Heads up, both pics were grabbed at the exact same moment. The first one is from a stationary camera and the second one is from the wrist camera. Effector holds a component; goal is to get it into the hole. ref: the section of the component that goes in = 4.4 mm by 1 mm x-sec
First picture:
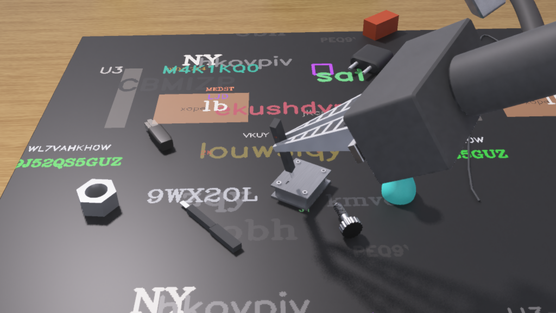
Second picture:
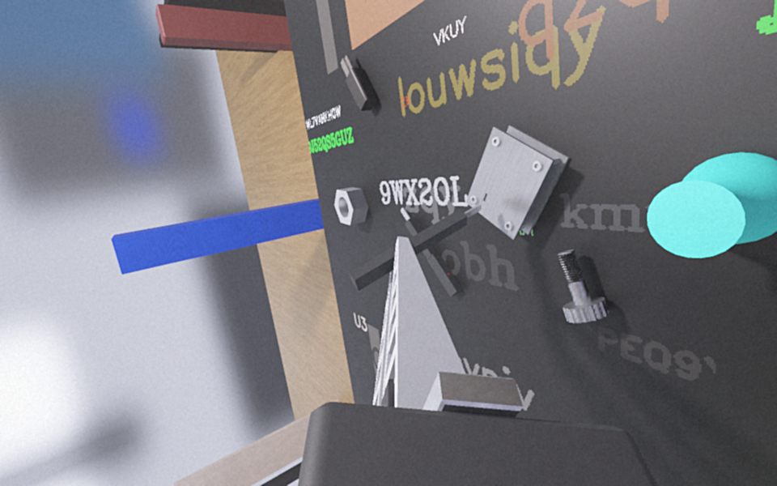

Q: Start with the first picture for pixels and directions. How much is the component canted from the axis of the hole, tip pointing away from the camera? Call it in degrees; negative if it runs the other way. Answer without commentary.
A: 17.8
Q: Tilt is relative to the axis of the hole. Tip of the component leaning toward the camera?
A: No
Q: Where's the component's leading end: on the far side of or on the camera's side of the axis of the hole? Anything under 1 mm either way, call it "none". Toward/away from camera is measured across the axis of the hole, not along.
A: camera's side
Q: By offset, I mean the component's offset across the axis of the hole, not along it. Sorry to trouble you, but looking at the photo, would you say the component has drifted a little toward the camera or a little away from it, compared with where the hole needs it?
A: toward
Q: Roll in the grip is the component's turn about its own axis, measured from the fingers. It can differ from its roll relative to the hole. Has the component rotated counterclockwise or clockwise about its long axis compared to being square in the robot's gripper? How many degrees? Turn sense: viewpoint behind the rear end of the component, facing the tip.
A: Unclear from this view: somewhere between 30.0° clockwise and 10.0° counterclockwise. I'd look again from closer, or from another side.
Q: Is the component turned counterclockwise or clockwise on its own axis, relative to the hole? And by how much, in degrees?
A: Can't tell exactly from this view: probably between 3.0° clockwise and 36.0° counterclockwise. A closer look or another angle would help.
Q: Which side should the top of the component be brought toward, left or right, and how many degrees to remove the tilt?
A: Right, 10.5°
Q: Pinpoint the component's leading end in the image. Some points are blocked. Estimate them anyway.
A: [292, 176]
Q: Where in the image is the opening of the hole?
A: [287, 182]
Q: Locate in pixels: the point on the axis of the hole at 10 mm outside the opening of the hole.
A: [287, 174]
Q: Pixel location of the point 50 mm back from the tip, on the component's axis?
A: [282, 144]
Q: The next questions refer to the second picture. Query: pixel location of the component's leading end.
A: [481, 206]
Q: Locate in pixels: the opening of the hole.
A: [485, 197]
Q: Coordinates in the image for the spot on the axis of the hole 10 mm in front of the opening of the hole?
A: [473, 200]
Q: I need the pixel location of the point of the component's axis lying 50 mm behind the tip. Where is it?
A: [405, 251]
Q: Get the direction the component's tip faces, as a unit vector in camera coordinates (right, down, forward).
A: [0.83, -0.48, 0.28]
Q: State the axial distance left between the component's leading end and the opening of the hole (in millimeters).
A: 9.6 mm
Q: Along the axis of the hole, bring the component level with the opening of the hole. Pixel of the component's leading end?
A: [492, 203]
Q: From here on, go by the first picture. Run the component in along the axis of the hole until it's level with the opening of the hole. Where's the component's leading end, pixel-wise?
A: [292, 184]
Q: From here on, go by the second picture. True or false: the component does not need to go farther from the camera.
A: False
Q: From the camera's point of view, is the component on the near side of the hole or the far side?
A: The near side.
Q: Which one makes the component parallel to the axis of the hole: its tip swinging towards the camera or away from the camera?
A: away
